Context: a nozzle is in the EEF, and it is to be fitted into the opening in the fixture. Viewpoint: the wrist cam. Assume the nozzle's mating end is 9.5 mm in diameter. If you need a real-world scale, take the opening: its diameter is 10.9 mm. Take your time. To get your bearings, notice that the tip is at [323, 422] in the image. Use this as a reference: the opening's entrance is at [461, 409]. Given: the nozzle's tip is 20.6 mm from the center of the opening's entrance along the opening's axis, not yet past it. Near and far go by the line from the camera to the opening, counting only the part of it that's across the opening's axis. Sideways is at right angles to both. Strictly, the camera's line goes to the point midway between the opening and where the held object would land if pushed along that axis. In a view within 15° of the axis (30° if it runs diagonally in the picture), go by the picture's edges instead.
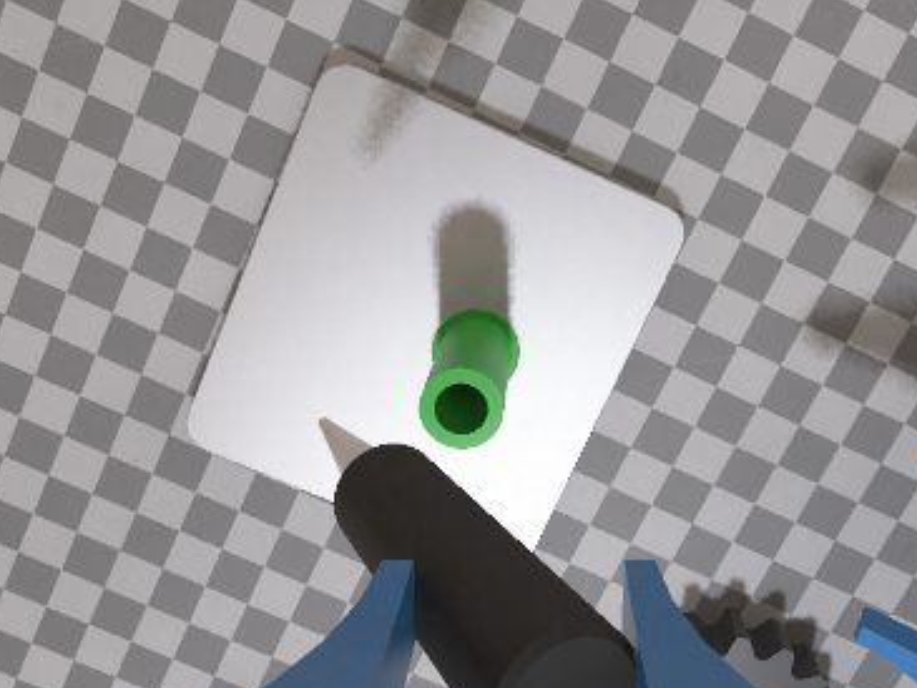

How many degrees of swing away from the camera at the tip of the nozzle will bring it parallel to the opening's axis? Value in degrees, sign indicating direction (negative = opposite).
-14

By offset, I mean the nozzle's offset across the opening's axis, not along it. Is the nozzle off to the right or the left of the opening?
It's off to the left.

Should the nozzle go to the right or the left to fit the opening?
It should go to the right.
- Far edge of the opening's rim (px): [450, 432]
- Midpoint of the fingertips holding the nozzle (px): [519, 595]
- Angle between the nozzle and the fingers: 27 deg
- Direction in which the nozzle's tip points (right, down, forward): [-0.44, -0.14, 0.89]
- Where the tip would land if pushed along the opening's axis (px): [347, 385]
